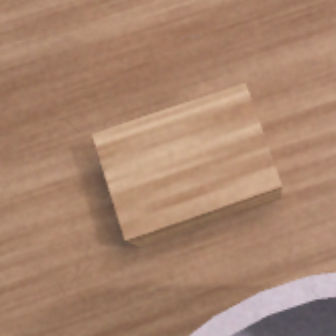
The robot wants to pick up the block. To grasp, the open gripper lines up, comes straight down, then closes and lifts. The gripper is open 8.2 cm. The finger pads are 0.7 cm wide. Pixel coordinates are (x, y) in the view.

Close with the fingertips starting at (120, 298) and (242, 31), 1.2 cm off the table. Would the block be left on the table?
No.
